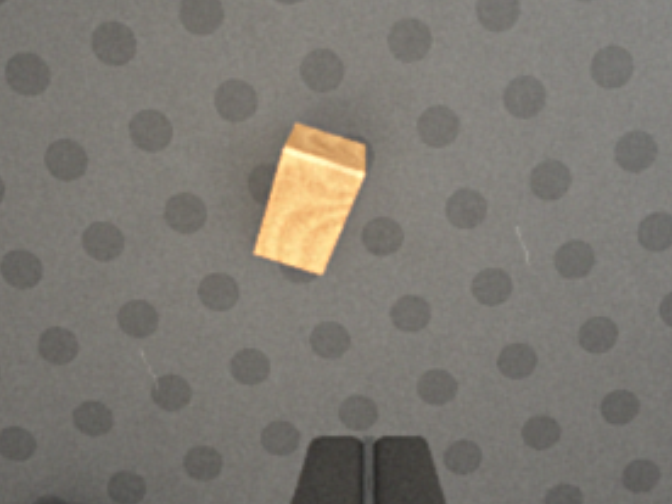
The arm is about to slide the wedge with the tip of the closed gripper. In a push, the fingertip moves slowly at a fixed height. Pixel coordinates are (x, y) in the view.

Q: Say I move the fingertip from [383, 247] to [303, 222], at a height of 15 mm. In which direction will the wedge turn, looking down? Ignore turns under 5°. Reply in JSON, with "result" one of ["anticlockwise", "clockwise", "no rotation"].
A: {"result": "clockwise"}

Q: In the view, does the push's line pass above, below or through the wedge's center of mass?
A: Below it

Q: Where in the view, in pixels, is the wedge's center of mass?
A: [313, 190]

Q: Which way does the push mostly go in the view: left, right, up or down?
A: left
